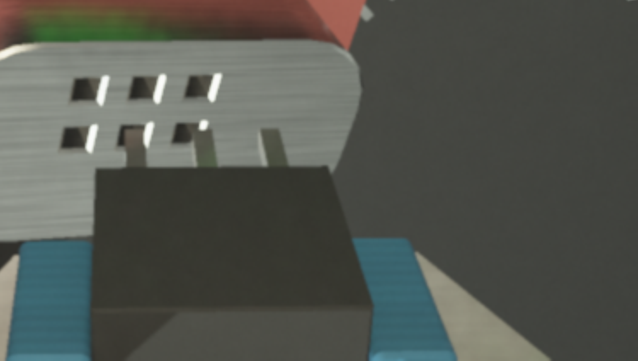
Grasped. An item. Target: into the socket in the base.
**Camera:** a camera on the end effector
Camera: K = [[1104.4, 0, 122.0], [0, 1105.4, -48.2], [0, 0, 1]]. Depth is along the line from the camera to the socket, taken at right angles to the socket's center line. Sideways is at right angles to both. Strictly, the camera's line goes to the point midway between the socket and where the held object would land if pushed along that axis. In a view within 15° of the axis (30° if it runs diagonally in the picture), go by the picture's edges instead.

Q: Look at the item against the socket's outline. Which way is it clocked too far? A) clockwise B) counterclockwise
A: B
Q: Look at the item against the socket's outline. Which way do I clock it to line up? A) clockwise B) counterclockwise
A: A
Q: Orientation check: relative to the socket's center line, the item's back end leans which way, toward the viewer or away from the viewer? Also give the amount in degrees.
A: 16° toward
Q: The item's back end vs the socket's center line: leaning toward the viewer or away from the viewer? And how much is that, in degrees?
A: 16° toward
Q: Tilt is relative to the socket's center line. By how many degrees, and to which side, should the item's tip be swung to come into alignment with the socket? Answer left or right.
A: 11 degrees, left
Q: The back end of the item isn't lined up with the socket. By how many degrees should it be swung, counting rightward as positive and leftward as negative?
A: +11°
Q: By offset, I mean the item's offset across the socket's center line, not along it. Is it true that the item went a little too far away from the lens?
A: No
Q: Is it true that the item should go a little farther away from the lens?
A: Yes
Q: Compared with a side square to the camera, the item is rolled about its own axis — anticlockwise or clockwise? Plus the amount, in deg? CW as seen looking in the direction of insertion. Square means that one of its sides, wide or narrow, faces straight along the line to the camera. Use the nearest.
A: 7° clockwise
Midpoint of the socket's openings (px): (139, 114)
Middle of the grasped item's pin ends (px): (201, 166)
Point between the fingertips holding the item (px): (214, 269)
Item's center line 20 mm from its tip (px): (214, 270)
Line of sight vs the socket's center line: 44°
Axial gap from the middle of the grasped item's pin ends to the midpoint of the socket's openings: 15.1 mm
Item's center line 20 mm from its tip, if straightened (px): (266, 291)
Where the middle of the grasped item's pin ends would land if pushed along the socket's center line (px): (161, 90)
